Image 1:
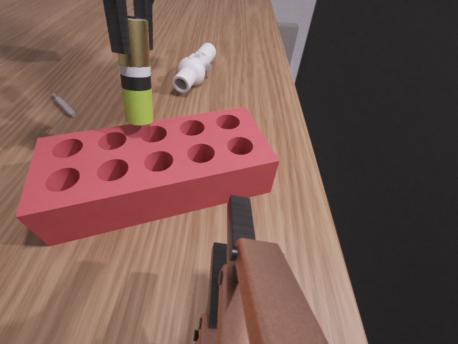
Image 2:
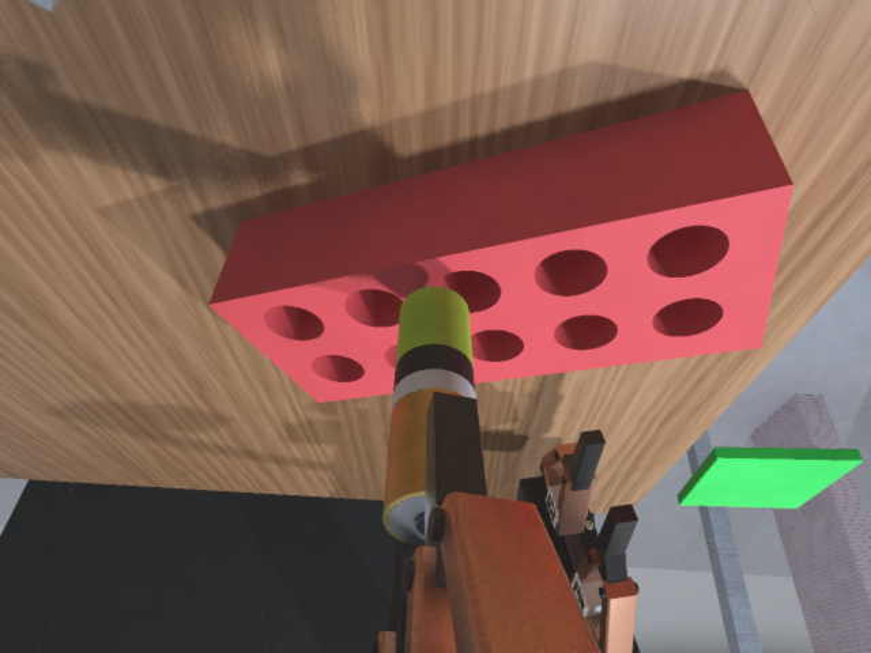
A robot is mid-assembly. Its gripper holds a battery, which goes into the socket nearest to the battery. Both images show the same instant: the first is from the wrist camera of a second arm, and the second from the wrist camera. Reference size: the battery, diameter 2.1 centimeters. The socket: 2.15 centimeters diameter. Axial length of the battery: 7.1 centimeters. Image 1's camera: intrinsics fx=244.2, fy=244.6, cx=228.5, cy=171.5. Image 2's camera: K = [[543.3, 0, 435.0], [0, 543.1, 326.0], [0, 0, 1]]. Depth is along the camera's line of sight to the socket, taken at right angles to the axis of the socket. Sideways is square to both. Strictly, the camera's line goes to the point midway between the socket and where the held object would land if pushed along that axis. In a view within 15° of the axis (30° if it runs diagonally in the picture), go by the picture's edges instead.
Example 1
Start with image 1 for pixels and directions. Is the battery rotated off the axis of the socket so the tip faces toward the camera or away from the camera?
Toward
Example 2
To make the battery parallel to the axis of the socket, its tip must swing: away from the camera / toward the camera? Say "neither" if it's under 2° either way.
Away
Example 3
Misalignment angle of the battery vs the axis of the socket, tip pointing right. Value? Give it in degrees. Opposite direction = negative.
-10
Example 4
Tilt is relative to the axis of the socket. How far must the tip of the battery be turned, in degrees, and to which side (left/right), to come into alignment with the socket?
10 degrees, right
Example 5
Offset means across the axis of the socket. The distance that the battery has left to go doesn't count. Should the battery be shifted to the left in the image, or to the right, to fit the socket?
It should be shifted to the right.
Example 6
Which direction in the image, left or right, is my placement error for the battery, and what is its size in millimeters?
Left, 8.1 mm
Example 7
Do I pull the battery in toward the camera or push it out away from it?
Pull it in toward the camera, 6.2 mm.
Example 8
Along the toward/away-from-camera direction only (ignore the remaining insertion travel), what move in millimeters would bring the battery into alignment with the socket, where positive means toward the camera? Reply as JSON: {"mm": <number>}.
{"mm": 6.2}
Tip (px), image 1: [139, 120]
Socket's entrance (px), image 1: [153, 133]
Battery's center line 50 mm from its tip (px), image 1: [133, 52]
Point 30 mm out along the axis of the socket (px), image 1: [146, 102]
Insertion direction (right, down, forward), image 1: [-0.04, 0.66, 0.75]
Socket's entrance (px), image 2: [467, 292]
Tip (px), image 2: [434, 314]
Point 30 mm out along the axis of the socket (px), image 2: [464, 374]
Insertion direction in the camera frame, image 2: [0.06, -0.82, 0.58]
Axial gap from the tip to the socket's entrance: 10.9 mm
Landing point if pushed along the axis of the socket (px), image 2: [436, 286]
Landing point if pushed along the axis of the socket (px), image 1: [142, 131]
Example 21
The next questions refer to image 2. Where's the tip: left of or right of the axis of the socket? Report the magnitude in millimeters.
Left, 9.9 mm
